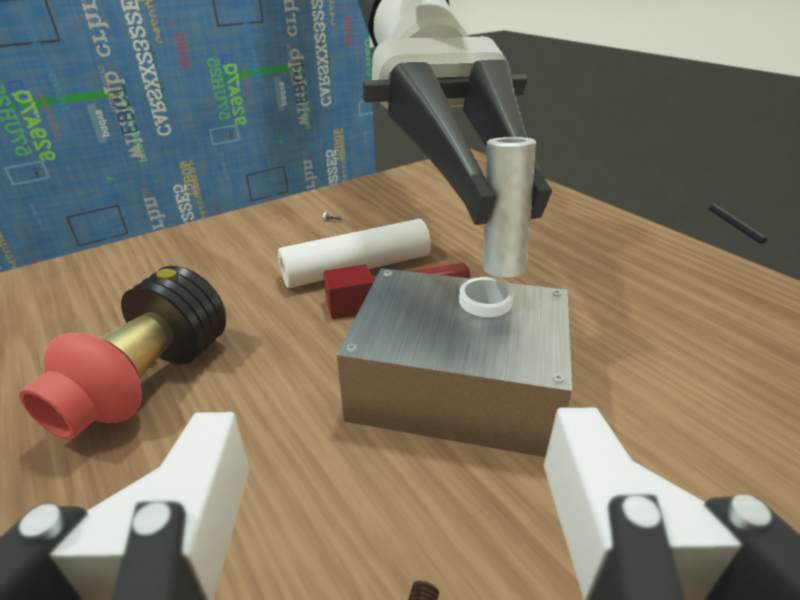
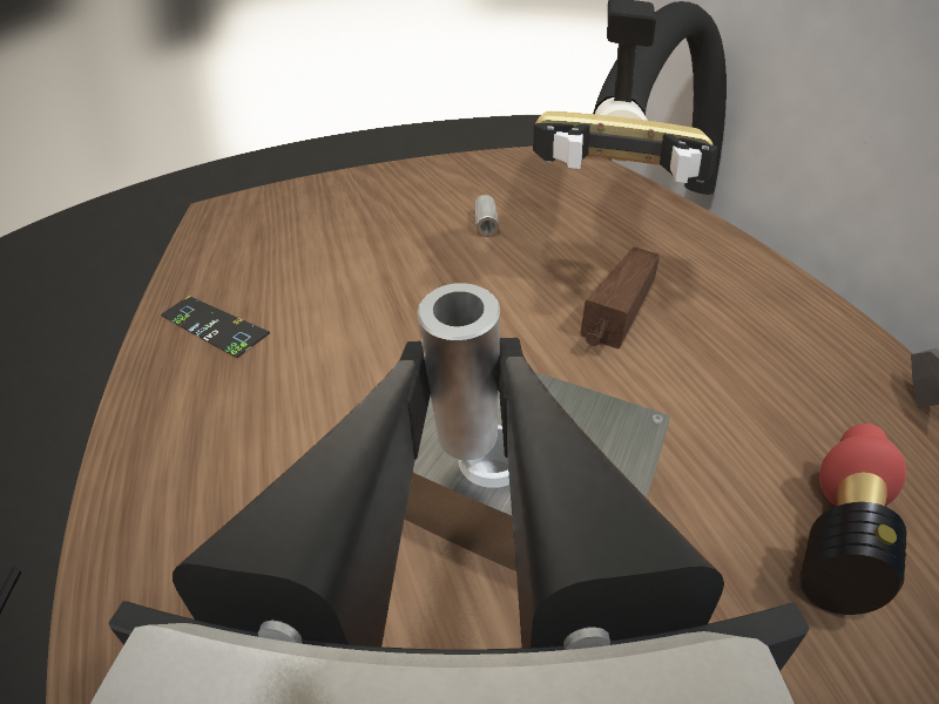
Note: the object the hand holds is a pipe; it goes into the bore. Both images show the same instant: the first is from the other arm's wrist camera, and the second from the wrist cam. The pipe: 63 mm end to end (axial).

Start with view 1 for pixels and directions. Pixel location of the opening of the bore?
(486, 291)
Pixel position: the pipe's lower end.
(504, 268)
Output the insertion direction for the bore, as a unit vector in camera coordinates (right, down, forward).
[0.01, 0.82, 0.57]
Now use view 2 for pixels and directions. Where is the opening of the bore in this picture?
(493, 449)
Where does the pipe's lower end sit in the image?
(467, 434)
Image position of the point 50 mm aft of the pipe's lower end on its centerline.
(460, 341)
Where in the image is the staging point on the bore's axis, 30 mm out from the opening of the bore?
(494, 393)
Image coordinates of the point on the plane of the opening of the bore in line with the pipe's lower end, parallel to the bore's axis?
(468, 453)
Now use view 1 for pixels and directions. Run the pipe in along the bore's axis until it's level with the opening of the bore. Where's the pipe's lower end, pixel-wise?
(502, 286)
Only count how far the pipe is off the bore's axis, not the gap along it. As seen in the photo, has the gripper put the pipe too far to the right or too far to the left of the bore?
It has put it too far to the right.
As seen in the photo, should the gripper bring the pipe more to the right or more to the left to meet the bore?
It should bring it more to the left.
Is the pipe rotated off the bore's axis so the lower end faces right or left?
right
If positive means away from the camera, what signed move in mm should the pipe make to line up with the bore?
-6 mm
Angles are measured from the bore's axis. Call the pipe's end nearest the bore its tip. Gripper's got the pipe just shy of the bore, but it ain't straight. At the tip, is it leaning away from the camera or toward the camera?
Toward
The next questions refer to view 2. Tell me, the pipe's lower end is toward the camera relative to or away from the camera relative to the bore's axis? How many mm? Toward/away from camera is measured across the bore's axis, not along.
toward, 2 mm
